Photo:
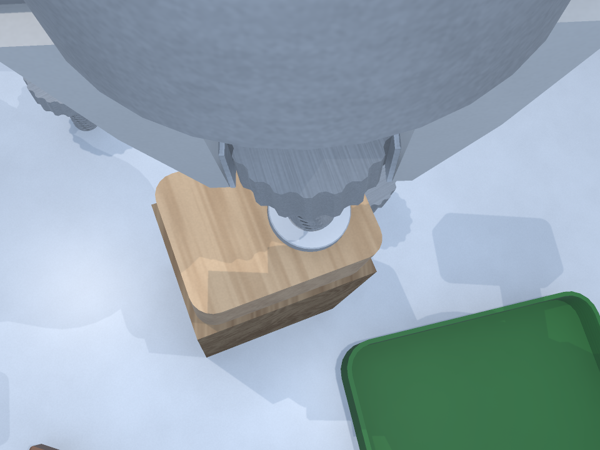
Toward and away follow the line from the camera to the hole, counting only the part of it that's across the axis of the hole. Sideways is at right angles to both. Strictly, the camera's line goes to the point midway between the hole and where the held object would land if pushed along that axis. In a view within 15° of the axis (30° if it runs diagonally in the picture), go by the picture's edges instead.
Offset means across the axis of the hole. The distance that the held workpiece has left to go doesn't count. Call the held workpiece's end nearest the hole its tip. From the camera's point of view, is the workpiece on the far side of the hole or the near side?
The near side
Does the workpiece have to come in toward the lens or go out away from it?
out
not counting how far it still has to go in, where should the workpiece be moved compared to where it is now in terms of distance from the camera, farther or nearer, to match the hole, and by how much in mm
farther, 6.4 mm
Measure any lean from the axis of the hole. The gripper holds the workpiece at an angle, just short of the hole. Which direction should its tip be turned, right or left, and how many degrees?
Left, 10 degrees
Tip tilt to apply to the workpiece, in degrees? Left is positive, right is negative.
+10°
